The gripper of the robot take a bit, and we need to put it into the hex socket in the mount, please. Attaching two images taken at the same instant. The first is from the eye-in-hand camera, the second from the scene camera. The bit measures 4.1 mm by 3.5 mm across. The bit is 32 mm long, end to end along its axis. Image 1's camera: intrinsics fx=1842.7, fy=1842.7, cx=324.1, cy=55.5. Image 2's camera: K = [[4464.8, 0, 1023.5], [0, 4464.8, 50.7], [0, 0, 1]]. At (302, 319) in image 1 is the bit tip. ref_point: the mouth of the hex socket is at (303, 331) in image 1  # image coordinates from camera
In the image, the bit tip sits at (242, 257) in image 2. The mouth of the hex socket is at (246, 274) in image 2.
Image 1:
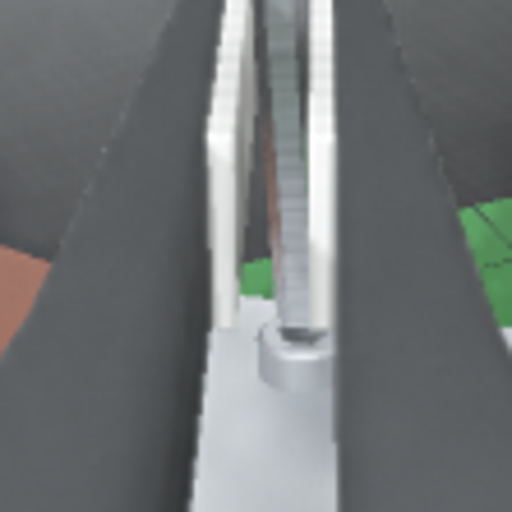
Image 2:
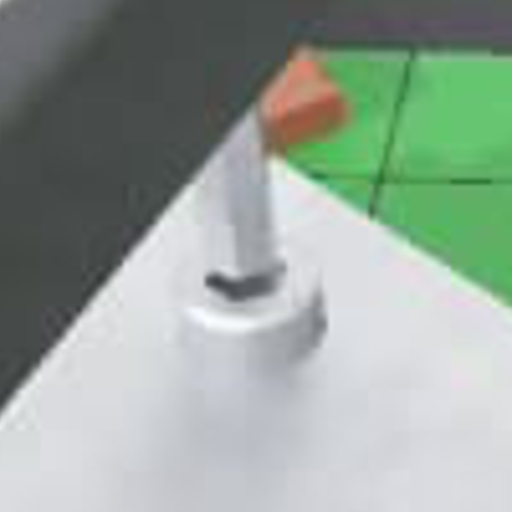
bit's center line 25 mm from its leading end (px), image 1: (281, 27)
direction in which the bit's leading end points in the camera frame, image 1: [0.06, 0.93, 0.37]
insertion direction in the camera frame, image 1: [0.02, 0.92, 0.39]
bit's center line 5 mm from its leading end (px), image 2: (231, 178)
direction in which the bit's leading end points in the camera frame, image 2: [0.00, 0.81, 0.58]
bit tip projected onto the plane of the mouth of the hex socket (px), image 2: (243, 275)
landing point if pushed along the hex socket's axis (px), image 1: (302, 331)
